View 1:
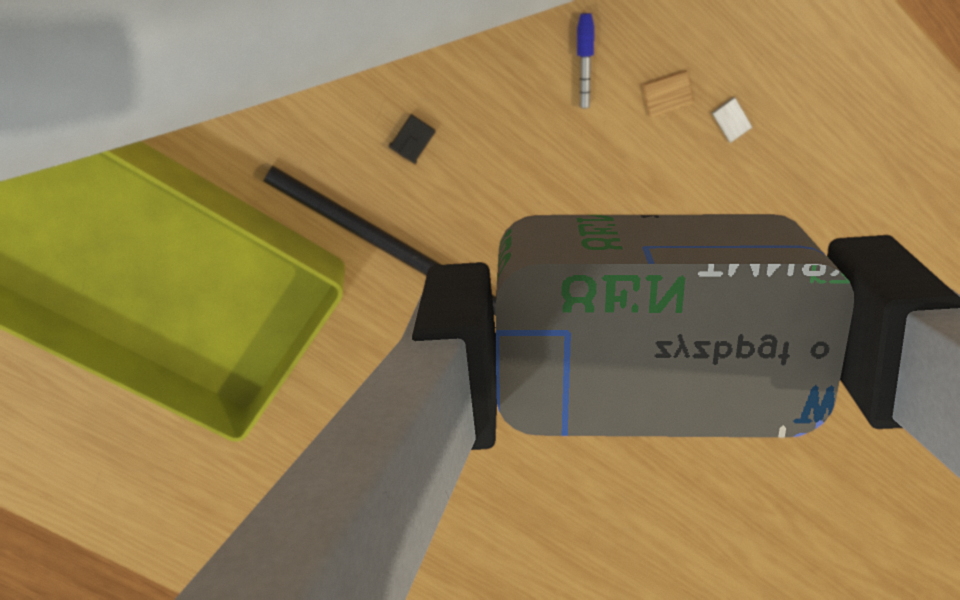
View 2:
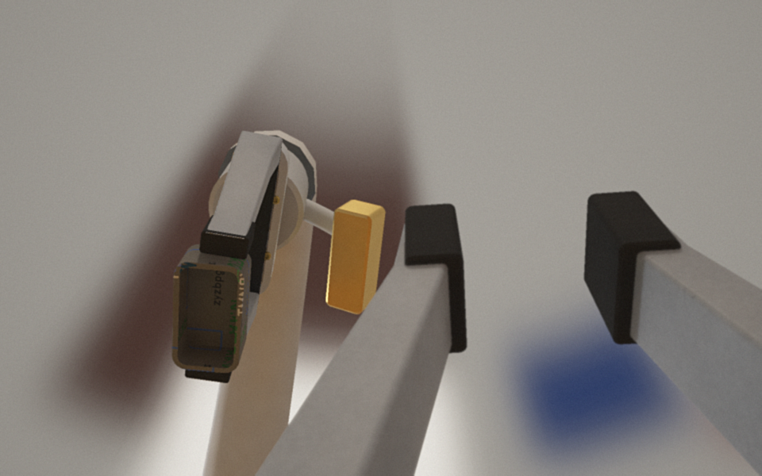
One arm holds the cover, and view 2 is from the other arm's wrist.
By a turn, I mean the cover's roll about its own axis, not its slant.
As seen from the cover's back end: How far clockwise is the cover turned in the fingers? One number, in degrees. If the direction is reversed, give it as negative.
4

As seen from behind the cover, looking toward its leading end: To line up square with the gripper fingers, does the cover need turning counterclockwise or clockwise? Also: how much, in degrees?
4° counterclockwise
